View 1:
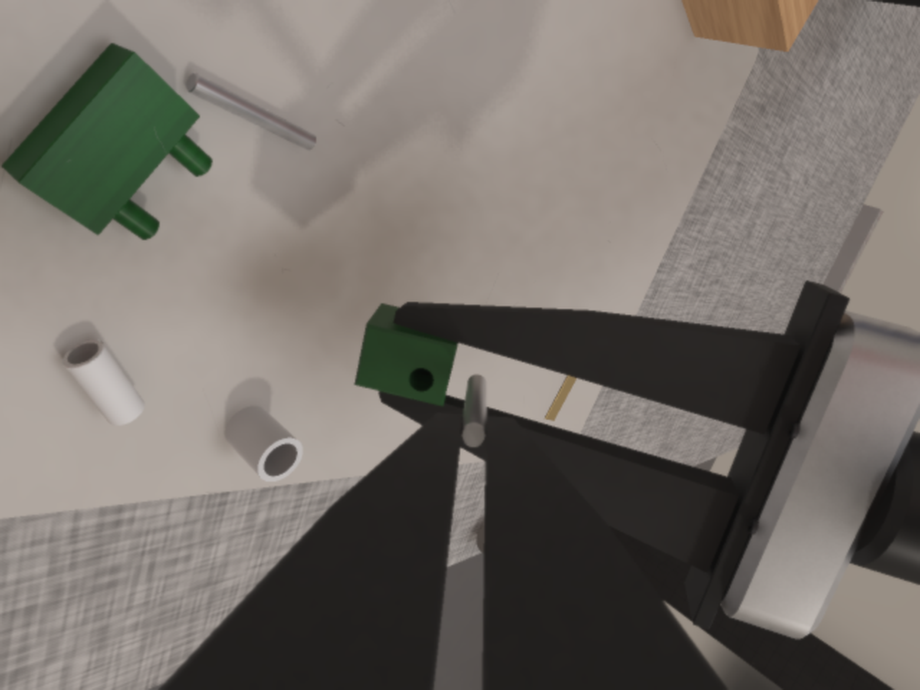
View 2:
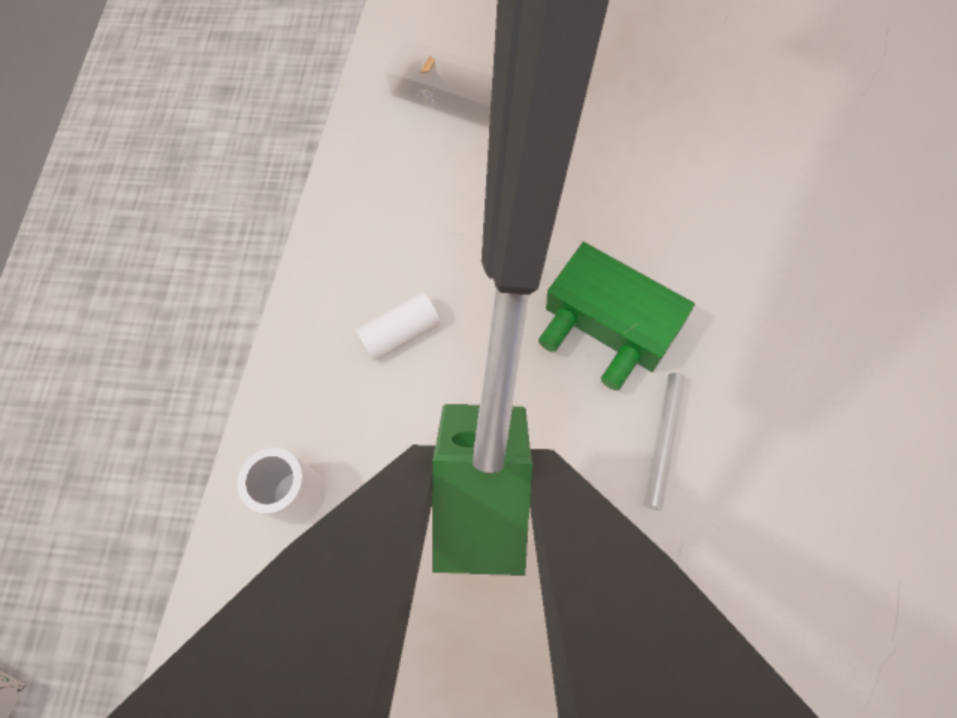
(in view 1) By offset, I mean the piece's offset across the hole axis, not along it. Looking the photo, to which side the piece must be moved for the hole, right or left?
Left

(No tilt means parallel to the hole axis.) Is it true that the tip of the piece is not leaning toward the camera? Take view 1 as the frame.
Yes

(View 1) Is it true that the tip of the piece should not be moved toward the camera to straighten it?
No

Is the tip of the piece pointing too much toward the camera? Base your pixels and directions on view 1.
No

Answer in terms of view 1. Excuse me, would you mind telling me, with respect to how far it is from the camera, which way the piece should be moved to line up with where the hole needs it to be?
Farther from the camera

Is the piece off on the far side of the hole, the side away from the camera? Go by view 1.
No

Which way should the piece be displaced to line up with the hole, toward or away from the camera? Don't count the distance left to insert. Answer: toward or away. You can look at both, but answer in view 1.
away
